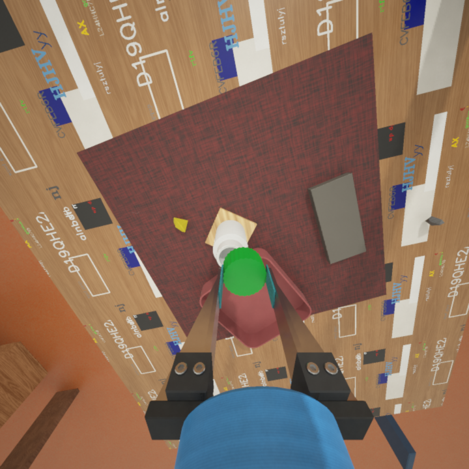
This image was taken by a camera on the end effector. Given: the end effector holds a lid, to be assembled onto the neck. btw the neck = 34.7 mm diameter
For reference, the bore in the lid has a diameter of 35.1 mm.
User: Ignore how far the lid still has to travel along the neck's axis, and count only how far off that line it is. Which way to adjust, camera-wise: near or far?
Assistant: Far.
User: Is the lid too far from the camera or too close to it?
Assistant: Too close to the camera, by 6.9 mm.
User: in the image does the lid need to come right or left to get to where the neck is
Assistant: left
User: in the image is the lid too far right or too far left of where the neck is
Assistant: too far right
